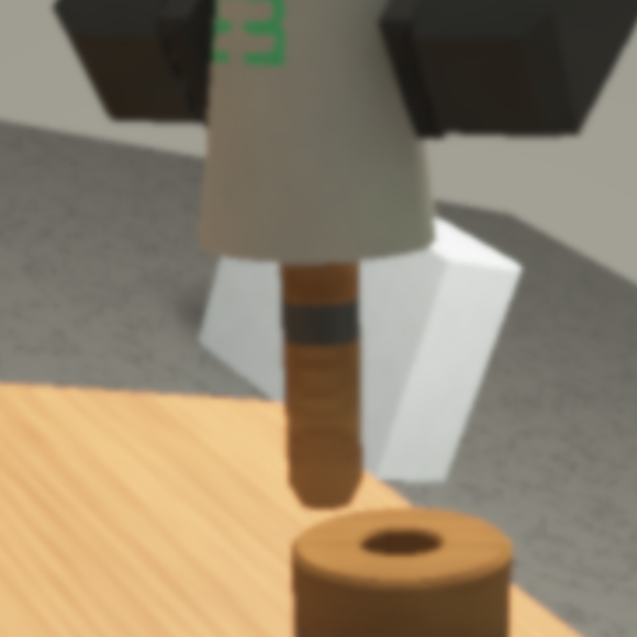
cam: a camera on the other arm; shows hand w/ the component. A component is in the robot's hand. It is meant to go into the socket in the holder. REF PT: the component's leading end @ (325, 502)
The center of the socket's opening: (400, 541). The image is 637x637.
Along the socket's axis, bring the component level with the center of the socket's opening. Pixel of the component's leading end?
(327, 557)
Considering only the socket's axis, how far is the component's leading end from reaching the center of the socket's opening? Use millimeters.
3 mm
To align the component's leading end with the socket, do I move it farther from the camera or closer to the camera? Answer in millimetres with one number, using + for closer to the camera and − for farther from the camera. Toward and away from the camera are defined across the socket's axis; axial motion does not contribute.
-3
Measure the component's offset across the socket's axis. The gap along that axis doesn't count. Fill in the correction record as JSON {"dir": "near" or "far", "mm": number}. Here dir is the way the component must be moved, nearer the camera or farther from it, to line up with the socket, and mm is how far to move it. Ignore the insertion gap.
{"dir": "far", "mm": 3}
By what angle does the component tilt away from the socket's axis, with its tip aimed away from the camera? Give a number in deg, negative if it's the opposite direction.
0
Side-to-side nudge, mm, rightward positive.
4 mm
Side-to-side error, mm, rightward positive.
-4 mm
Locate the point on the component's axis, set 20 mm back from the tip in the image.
(315, 118)
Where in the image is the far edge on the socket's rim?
(399, 527)
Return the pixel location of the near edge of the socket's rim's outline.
(401, 555)
